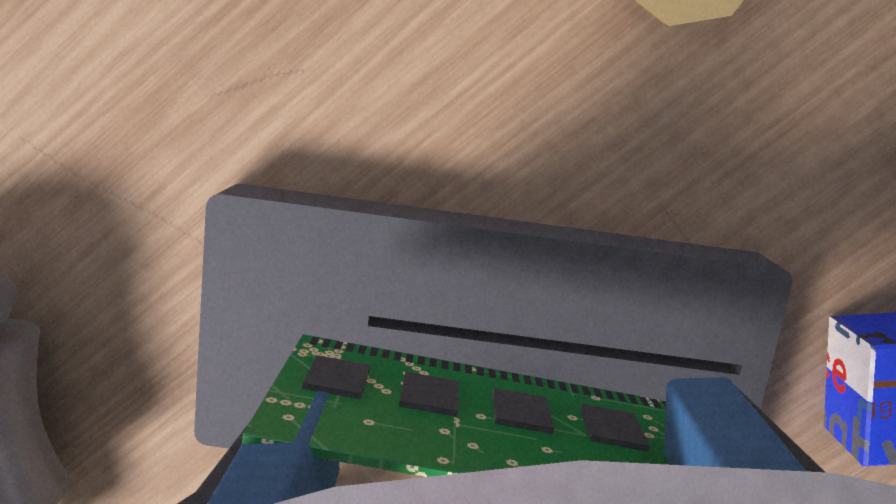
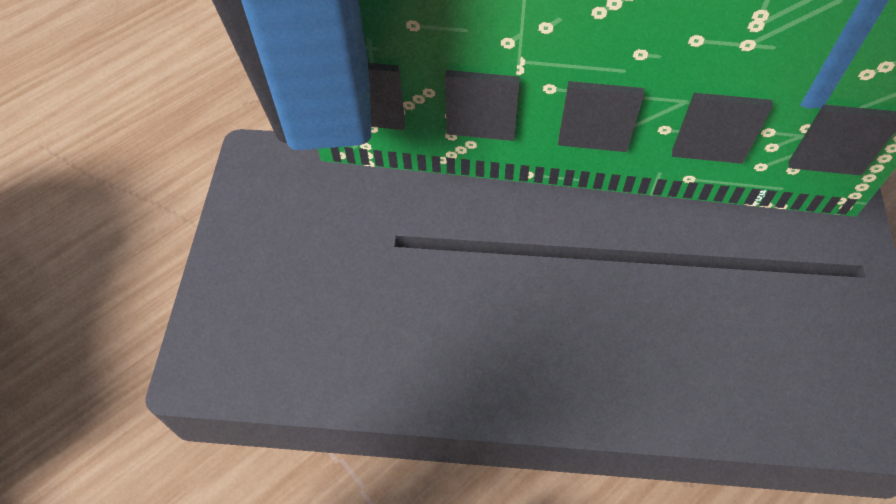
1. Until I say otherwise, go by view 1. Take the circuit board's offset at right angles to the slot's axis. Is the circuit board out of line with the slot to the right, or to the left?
left
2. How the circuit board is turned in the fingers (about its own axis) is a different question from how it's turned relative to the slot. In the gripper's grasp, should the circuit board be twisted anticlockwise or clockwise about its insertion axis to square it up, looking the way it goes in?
Anticlockwise
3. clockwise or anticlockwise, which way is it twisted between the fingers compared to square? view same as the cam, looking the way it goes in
clockwise
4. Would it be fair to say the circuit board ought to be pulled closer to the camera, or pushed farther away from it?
pushed
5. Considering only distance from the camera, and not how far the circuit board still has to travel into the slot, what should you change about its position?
Move it farther from the camera
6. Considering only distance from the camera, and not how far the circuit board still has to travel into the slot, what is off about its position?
It is too close to the camera
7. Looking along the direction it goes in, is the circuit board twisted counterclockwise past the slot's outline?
No.
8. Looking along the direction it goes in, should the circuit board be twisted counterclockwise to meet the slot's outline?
Yes.
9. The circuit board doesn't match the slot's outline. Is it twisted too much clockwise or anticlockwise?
clockwise
